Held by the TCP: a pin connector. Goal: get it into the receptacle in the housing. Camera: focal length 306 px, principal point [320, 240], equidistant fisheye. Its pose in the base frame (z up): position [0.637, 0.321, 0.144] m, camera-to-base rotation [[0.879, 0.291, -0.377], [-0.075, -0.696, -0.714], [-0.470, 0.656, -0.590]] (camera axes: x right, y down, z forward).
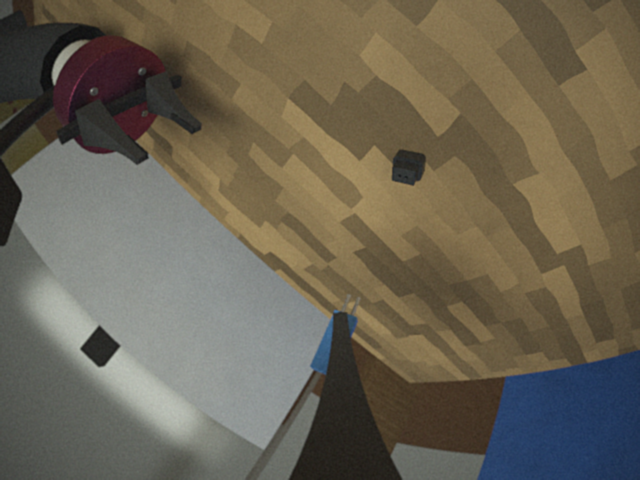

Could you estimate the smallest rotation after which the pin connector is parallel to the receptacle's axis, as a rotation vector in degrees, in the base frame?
[-12, -3, 0]
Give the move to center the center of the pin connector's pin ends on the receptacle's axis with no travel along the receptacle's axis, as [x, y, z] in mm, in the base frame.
[-5.1, 2.1, 0.0]
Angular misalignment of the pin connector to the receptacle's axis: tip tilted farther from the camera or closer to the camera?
Closer
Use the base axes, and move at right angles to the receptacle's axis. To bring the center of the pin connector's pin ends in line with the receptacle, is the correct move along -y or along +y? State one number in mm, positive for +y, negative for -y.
2
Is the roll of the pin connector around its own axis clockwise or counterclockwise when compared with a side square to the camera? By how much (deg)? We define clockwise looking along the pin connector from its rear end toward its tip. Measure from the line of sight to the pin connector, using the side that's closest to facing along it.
Can't tell exactly from this view: probably between 1° counterclockwise and 31° counterclockwise. A closer look or another angle would help.
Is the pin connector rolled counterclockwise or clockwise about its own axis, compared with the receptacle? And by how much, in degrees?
Can't tell exactly from this view: probably between 8° clockwise and 22° counterclockwise. I'd look again from closer, or from another side.
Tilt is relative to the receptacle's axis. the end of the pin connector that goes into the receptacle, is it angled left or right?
left
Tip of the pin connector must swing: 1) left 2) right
2
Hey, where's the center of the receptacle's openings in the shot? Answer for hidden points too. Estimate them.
[403, 176]
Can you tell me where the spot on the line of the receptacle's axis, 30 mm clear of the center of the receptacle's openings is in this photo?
[383, 212]
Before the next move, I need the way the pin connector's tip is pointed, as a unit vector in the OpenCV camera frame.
[0.39, -0.80, 0.44]
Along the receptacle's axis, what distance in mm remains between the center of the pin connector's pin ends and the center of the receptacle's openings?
73 mm
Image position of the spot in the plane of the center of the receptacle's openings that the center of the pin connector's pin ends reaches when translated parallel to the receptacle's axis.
[412, 182]
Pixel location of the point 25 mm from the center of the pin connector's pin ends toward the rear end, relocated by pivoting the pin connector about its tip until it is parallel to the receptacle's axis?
[320, 357]
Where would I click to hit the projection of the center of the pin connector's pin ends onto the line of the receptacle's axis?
[340, 287]
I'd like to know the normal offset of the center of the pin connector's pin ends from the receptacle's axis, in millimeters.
6 mm
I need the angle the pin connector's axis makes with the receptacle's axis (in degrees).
13°
